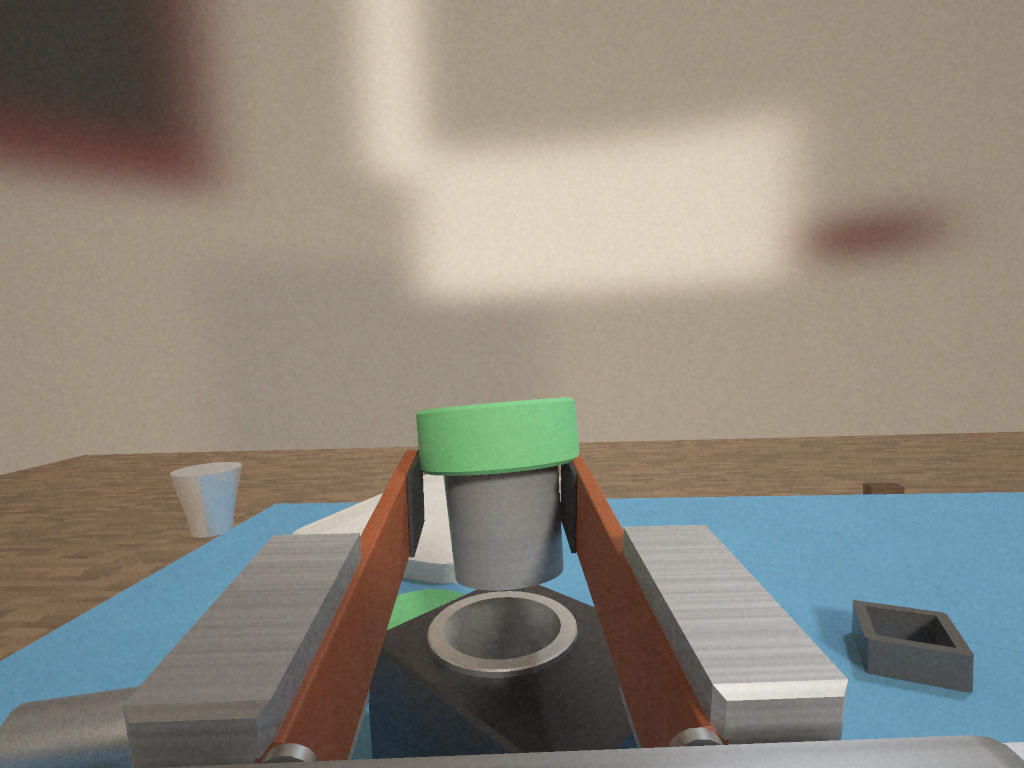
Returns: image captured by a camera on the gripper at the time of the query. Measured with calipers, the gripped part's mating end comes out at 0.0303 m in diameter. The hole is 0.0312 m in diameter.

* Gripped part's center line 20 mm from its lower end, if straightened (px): (506, 497)

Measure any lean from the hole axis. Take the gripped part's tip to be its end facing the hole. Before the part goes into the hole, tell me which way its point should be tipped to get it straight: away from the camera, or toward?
Away

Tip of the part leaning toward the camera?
Yes
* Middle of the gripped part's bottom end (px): (509, 571)
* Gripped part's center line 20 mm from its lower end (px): (503, 495)
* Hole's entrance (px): (502, 624)
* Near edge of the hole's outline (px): (503, 659)
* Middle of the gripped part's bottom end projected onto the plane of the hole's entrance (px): (511, 623)
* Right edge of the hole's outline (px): (560, 621)

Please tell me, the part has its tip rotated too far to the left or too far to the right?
Too far to the right.

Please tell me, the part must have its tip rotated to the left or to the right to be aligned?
To the left.
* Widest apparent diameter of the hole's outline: 117 px
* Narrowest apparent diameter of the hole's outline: 62 px
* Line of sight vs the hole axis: 61°
